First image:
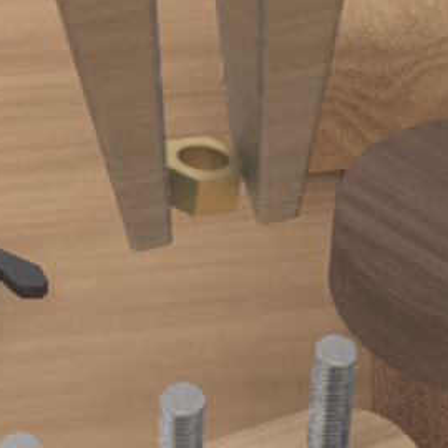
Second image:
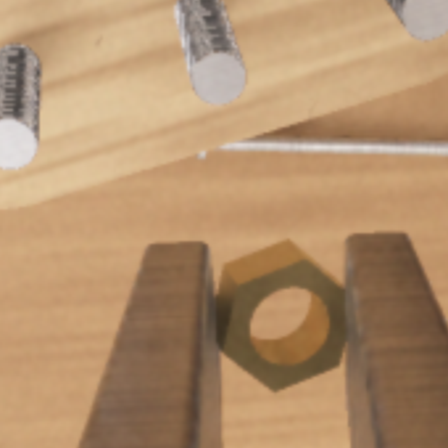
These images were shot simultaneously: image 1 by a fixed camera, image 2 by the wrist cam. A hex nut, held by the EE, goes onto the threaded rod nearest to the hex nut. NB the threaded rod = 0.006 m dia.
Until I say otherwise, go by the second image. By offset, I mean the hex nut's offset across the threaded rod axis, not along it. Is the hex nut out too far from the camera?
Yes
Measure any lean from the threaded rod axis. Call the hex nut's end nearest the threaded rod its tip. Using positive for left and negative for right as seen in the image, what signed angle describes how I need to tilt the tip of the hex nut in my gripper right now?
-9°
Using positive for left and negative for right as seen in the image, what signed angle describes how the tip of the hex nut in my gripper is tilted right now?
9°
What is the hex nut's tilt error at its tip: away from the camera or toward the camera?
The tip is off by 8° away from the camera.
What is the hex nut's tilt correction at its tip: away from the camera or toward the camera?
The tip needs 8° toward the camera.
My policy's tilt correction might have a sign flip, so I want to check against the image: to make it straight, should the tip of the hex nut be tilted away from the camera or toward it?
The tip should be tilted toward the camera.
